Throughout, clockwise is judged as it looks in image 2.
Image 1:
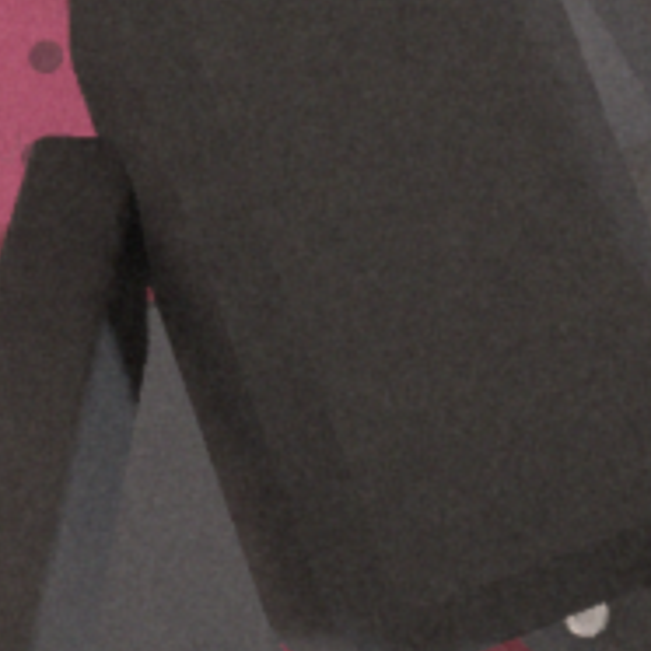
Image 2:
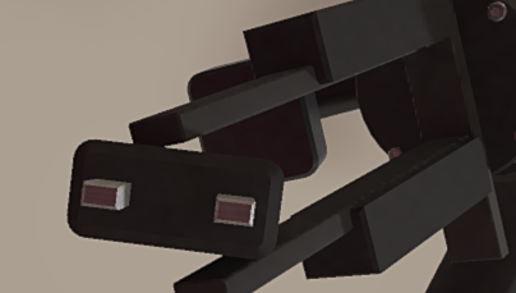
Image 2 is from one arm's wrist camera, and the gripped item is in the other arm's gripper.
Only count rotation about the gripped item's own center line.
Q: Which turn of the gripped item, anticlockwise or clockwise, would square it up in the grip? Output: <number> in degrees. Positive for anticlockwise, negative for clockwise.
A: 22
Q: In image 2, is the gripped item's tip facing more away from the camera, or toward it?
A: Toward
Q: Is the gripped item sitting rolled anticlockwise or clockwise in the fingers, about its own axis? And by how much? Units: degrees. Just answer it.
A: 22° clockwise
